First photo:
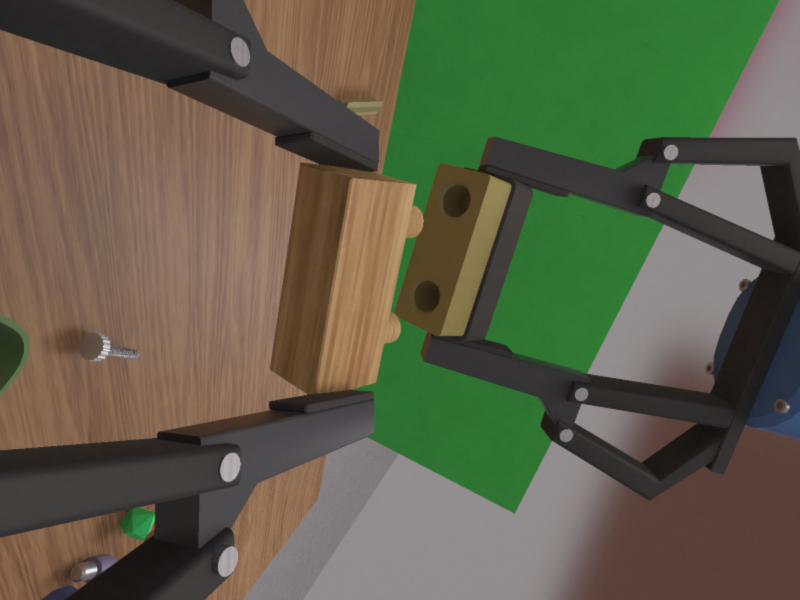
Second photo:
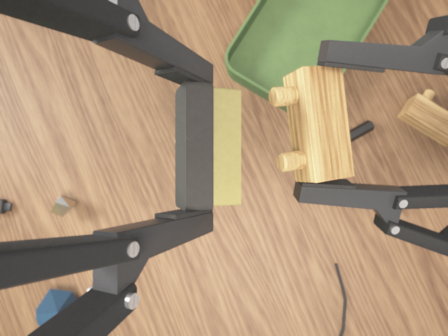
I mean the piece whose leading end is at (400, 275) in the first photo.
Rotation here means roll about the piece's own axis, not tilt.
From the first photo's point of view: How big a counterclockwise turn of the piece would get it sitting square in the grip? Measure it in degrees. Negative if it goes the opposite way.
20

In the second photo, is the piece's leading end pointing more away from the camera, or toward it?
toward

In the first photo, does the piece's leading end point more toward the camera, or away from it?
away

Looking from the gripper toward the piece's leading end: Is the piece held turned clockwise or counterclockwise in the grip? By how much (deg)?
clockwise, 20 deg

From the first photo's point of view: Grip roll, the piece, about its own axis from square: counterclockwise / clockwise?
clockwise

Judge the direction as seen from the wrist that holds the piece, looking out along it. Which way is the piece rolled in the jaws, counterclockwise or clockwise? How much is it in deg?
clockwise, 20 deg
